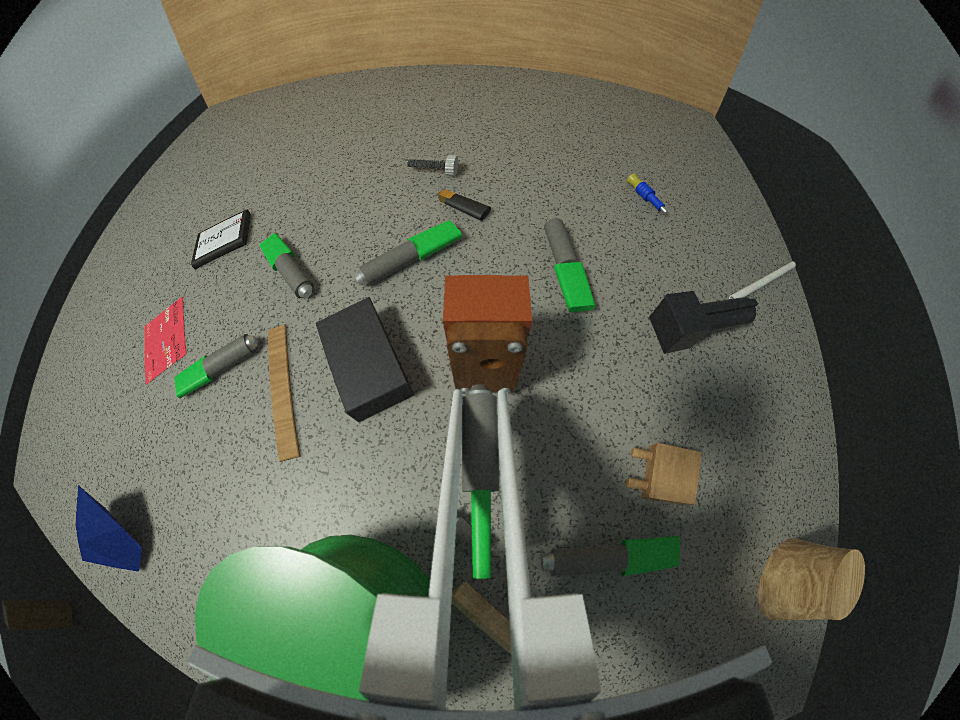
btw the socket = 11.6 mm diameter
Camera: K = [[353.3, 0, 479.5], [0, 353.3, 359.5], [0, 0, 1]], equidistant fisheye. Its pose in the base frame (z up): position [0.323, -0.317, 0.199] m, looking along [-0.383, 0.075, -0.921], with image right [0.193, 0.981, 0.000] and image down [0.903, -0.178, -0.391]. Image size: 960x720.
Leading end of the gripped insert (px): (479, 386)
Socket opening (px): (492, 363)
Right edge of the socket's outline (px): (504, 363)
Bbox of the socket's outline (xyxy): [479, 358, 504, 368]
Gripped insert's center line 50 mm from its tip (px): (481, 501)
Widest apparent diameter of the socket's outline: 25 px
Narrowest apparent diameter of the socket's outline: 9 px
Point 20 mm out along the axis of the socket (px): (492, 405)
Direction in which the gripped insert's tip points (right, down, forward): [-0.01, -0.91, 0.41]
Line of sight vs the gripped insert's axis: 70°
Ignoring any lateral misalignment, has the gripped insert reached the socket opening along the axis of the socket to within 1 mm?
No
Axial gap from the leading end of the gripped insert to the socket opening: 12 mm
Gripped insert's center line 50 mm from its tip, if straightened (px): (479, 501)
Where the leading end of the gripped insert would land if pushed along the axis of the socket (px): (479, 362)
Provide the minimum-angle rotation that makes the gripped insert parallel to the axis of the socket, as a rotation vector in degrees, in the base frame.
[0, 1, -1]
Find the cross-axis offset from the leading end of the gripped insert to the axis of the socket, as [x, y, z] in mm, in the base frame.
[1.1, 5.6, -1.4]
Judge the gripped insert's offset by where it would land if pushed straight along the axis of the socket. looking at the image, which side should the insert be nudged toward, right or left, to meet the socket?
right
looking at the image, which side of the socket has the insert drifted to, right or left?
left
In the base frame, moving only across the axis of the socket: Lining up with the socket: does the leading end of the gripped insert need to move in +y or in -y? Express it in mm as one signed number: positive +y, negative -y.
+6
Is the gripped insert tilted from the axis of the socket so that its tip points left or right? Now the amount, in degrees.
Left, 1°
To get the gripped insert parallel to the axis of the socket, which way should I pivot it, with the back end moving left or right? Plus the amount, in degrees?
Left, 1°
